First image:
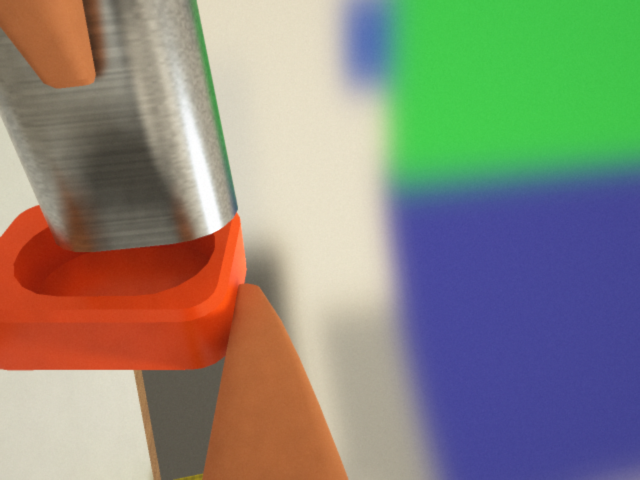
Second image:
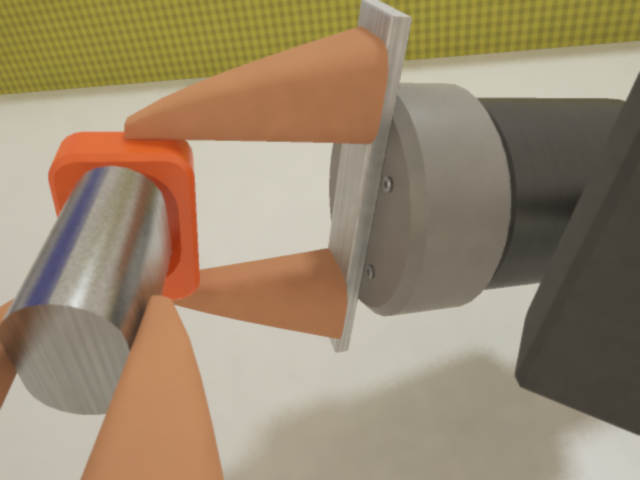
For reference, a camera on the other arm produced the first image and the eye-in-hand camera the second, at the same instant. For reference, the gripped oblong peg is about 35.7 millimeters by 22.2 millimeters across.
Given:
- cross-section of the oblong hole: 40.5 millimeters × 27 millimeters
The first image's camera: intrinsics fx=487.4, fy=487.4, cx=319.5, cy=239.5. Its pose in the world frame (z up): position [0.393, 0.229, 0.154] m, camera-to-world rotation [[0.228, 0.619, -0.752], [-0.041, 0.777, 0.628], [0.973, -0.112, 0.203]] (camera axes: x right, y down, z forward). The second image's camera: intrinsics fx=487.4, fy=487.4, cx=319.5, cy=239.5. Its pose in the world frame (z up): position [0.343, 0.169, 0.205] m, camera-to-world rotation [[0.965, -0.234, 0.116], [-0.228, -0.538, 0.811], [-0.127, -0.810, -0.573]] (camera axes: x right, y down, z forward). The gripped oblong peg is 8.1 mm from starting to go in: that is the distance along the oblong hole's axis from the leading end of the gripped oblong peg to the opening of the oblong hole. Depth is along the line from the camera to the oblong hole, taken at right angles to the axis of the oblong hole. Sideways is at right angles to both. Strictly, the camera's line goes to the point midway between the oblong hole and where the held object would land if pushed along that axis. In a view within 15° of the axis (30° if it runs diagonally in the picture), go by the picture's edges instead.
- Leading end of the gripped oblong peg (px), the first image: [148, 218]
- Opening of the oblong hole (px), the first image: [117, 249]
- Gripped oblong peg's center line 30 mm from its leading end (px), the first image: [99, 61]
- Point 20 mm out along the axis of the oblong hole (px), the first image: [88, 166]
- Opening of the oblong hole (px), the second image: [131, 232]
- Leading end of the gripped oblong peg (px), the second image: [125, 224]
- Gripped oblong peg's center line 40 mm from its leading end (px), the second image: [81, 346]
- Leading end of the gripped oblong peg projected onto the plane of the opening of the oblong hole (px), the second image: [127, 208]
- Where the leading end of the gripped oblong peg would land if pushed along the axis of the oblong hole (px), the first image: [157, 249]

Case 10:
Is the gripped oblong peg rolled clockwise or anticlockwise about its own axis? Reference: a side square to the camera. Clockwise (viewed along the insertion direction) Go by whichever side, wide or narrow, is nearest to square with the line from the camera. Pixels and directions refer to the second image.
Anticlockwise

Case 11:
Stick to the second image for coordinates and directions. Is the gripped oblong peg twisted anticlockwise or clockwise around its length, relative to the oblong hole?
Anticlockwise

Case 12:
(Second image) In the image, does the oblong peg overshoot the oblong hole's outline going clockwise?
No.

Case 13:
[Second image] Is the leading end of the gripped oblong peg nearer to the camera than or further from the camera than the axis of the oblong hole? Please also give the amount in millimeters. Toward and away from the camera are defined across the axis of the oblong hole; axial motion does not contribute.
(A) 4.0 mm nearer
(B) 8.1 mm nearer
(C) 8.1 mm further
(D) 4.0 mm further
B

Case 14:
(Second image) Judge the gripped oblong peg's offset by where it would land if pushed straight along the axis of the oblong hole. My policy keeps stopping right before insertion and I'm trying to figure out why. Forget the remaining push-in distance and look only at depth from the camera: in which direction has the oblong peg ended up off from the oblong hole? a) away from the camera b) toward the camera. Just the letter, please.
b

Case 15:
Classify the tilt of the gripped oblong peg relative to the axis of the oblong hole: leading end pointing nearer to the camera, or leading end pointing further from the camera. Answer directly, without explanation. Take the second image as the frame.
Nearer

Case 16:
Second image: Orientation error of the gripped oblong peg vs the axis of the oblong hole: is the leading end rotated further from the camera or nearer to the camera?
Nearer

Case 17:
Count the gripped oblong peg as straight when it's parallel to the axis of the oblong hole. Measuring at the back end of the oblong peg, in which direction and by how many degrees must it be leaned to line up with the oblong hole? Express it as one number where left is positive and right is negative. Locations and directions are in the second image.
-7°

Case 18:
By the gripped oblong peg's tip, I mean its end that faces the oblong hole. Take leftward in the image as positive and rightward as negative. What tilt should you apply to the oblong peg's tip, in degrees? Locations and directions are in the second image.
7°

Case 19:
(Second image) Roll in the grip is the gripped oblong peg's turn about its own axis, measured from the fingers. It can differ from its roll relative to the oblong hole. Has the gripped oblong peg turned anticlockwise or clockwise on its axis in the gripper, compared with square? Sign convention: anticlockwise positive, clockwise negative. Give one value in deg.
-1

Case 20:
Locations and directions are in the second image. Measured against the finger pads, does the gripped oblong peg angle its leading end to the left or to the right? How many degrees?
Left, 4°

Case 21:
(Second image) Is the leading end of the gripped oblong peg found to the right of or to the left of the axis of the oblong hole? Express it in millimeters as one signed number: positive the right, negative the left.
-1.8

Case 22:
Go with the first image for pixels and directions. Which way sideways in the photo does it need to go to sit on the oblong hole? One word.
left

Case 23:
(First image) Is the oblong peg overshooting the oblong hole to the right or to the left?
right
